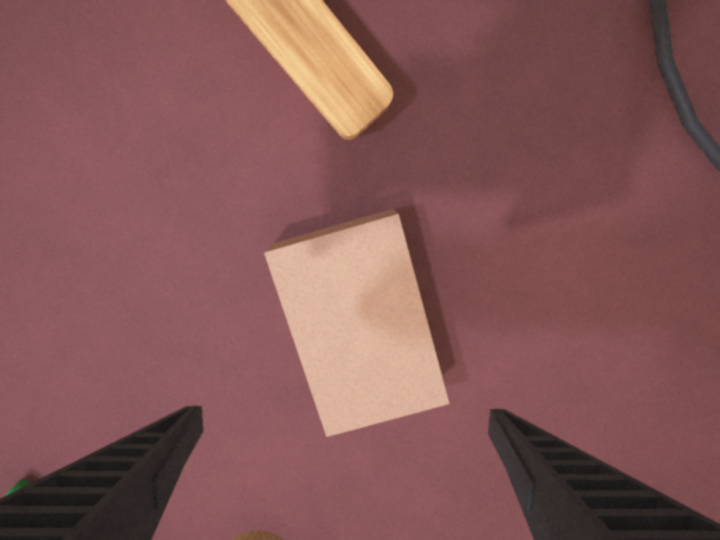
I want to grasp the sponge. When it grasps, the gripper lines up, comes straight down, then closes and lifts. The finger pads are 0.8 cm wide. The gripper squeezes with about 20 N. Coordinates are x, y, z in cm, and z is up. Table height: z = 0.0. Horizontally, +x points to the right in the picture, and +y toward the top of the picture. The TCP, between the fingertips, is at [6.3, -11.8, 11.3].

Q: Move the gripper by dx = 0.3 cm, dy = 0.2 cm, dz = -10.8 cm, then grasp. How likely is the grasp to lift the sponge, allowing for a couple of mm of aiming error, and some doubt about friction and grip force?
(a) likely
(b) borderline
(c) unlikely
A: a

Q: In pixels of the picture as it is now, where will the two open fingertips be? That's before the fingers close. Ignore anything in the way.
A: [277, 298] and [431, 301]

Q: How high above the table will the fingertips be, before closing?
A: 0.5 cm
